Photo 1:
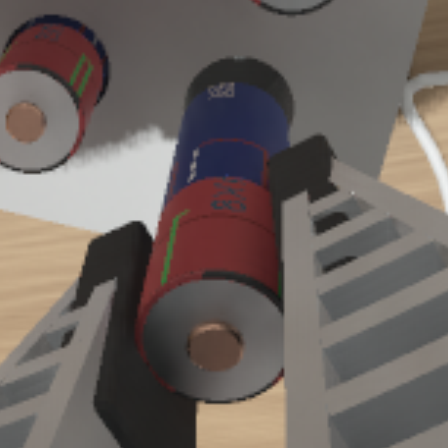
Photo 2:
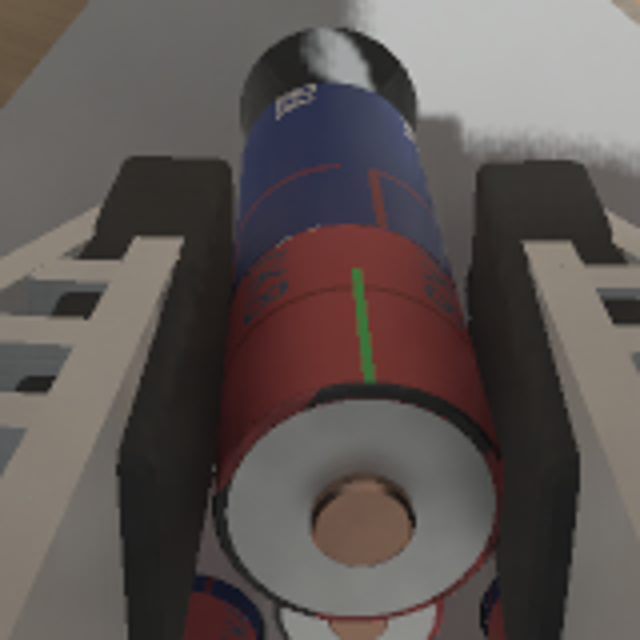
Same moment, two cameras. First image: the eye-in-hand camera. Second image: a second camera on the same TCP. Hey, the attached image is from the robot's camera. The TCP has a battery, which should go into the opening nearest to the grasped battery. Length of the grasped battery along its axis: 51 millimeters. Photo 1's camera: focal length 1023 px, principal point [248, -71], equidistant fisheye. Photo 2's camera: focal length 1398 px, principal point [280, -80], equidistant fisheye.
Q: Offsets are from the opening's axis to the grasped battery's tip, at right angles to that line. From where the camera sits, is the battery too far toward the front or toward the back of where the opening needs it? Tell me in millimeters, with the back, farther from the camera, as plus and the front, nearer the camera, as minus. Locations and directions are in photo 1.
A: -0.6 mm
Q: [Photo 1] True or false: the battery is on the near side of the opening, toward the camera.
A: True
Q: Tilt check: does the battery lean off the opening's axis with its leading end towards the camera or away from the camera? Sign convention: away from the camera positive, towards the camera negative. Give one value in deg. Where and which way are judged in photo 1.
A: -1.4
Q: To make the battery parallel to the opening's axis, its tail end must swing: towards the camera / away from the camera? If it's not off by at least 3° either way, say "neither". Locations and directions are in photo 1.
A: neither
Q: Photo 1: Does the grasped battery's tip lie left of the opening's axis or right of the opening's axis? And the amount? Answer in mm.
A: Left, 0.7 mm
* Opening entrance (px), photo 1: [238, 109]
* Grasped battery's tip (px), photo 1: [234, 132]
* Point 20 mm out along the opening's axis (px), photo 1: [241, 161]
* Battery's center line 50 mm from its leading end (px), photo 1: [215, 342]
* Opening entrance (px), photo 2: [328, 113]
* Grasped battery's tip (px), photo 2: [330, 165]
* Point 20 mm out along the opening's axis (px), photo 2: [322, 194]
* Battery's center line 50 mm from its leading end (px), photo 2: [361, 513]
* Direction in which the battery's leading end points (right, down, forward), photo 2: [0.00, -0.17, 0.99]
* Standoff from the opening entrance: 11.1 mm
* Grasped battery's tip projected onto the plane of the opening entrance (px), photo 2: [333, 122]
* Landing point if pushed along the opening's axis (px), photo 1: [233, 105]
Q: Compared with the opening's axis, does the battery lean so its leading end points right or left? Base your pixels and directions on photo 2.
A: Left
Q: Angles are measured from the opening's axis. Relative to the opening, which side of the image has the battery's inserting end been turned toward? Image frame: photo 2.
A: Left
